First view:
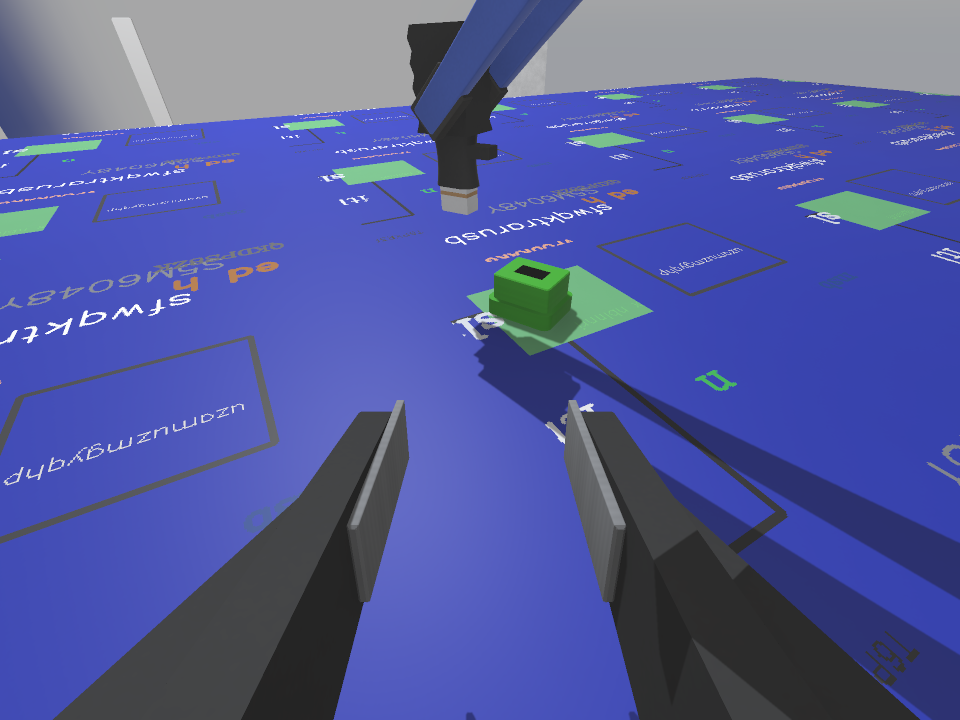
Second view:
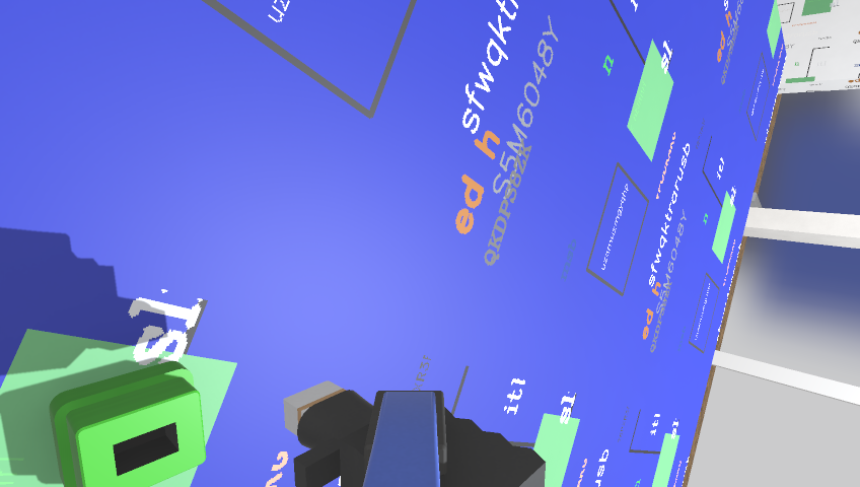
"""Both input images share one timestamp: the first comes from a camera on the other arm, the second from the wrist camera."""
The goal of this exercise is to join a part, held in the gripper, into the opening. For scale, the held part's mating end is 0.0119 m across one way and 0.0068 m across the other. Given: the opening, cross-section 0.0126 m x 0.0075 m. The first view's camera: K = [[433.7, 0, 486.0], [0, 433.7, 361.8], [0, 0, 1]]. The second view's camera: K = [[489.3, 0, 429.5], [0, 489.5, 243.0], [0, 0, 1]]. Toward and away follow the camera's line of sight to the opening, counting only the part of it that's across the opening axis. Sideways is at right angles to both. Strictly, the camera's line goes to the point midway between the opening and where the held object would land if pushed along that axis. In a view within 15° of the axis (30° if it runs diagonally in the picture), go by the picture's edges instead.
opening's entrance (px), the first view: (532,272)
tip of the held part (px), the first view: (460,210)
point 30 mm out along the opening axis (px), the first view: (537,193)
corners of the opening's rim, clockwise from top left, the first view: (513,271), (523,264), (551,272), (542,280)
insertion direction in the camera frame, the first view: [0.00, 0.79, 0.62]
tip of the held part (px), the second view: (306,402)
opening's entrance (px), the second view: (147,448)
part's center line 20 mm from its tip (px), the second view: (362,437)
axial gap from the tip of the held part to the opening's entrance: 21.5 mm
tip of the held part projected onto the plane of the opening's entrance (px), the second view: (261,372)
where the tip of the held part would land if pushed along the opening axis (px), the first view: (462,263)
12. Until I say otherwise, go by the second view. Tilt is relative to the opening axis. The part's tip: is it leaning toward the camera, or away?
toward
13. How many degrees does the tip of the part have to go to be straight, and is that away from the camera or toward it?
2°, away from the camera
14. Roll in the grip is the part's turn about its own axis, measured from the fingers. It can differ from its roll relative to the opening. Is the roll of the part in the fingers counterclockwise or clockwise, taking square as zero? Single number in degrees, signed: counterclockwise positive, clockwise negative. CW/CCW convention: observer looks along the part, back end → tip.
0
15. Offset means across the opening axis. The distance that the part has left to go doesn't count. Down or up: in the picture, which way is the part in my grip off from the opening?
up
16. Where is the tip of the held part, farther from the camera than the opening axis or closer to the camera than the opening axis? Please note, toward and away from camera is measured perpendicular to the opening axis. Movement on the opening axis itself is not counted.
farther
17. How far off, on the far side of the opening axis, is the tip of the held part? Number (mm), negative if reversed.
7.6
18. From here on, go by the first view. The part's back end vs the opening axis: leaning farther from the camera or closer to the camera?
farther
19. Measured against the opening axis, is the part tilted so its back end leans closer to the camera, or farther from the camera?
farther
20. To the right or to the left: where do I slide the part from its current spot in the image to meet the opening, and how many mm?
To the right, 27.9 mm
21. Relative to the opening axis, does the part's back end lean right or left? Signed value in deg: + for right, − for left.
-2
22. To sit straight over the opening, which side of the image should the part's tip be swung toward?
Left
